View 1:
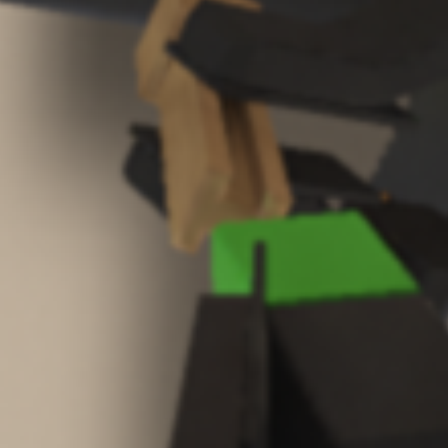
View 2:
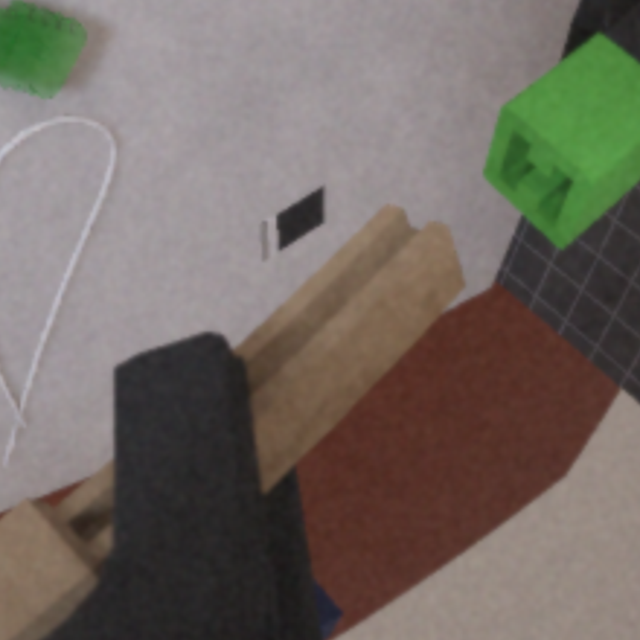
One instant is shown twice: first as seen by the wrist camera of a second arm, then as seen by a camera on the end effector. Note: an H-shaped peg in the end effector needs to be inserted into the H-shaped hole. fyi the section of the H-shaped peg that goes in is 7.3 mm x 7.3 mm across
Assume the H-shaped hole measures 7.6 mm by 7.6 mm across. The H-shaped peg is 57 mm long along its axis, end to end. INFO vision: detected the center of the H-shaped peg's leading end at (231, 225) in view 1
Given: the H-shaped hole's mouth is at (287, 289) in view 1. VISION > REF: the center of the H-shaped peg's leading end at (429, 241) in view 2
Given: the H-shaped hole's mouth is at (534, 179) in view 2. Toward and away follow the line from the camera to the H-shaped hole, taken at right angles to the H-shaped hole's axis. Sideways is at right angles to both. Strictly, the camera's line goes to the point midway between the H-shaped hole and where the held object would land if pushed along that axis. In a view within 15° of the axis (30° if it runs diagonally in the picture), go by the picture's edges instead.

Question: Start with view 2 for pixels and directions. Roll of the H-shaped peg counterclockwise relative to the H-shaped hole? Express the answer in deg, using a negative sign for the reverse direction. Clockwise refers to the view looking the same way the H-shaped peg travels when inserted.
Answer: 25

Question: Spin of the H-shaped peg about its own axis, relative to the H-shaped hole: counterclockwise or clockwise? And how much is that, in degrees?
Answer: 25° counterclockwise

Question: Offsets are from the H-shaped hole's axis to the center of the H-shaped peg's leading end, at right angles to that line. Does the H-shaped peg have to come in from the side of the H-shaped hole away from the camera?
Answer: Yes

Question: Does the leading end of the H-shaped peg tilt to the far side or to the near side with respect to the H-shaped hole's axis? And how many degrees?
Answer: 1° to the far side

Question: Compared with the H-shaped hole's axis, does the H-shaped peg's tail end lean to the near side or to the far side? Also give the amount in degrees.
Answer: 1° to the near side

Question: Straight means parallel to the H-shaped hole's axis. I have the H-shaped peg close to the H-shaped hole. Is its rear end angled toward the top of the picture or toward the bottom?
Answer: Bottom

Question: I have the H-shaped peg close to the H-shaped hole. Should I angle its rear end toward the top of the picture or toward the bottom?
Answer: Top

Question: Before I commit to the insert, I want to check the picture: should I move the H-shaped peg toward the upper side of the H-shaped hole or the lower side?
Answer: Move it toward the lower side in the picture.

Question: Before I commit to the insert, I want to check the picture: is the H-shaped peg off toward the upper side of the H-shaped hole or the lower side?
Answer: It's off toward the upper side in the picture.
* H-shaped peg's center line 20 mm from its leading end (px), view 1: (217, 140)
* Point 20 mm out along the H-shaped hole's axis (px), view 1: (233, 200)
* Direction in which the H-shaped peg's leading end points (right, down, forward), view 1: [0.10, 0.51, -0.86]
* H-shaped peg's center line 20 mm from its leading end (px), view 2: (273, 398)
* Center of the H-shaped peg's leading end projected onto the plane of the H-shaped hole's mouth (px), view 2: (518, 172)
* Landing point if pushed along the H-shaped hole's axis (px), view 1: (264, 281)
